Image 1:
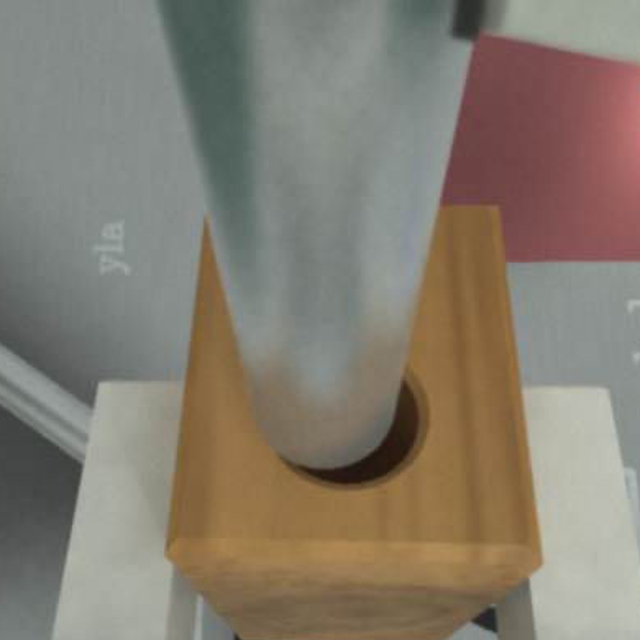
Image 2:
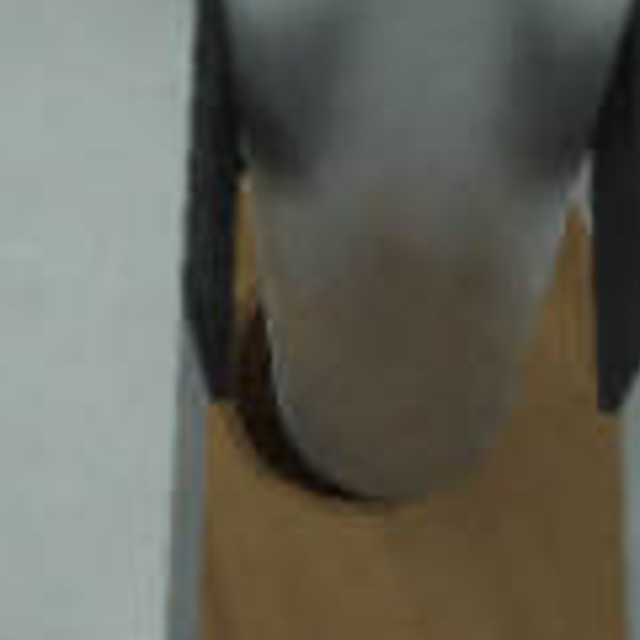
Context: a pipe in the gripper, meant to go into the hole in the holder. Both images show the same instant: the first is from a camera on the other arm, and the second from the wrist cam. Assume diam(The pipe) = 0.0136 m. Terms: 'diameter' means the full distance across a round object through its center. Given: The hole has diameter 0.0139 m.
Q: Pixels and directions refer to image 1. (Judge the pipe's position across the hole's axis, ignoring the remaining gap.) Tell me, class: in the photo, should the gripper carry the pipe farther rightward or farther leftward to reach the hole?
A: It should carry it farther rightward.

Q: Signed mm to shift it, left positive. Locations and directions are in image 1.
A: -2.2 mm

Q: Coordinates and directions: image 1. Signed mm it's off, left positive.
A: 2.2 mm

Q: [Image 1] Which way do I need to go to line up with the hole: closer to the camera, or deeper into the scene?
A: Closer to the camera.
